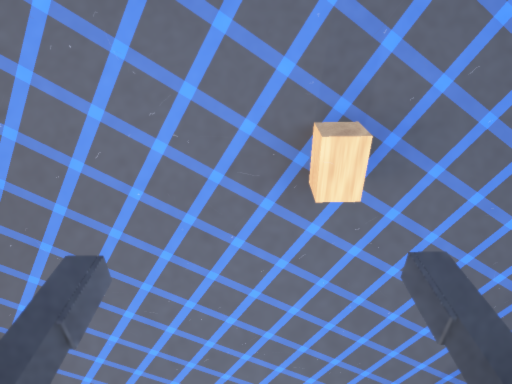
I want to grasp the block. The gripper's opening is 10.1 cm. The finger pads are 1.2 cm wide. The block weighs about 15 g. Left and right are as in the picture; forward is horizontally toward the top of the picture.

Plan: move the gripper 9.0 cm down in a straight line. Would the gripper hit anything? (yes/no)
yes
